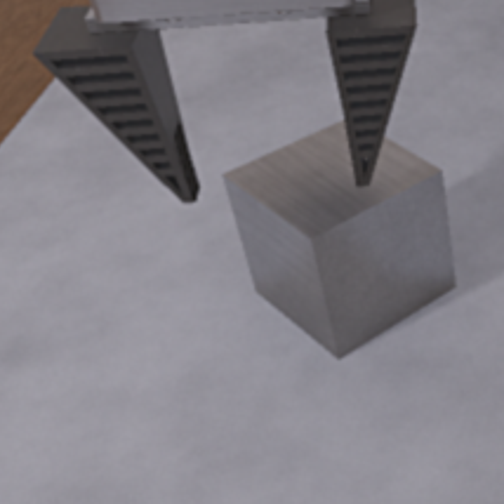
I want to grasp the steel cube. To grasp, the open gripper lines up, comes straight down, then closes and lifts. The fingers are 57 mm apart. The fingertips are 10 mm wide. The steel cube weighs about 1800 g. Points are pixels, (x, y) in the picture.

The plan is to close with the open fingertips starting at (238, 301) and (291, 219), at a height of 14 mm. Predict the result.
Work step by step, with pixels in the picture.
Way in: clear.
The fingers overlap it by 48 mm from their tips.
They meet a corner or a slope.
That's too steep for friction to hold.
Answer: It slips out as the fingers close.
